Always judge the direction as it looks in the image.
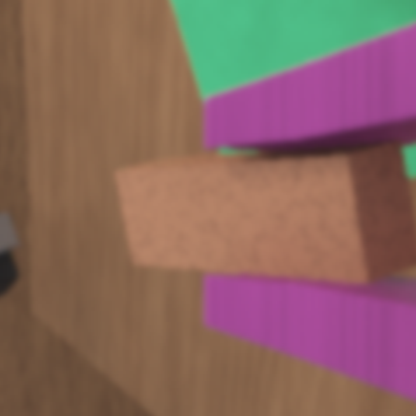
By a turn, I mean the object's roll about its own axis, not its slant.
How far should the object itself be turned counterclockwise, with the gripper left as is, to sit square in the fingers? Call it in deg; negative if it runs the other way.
-13.4

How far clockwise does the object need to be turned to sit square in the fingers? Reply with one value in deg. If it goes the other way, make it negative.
13.4
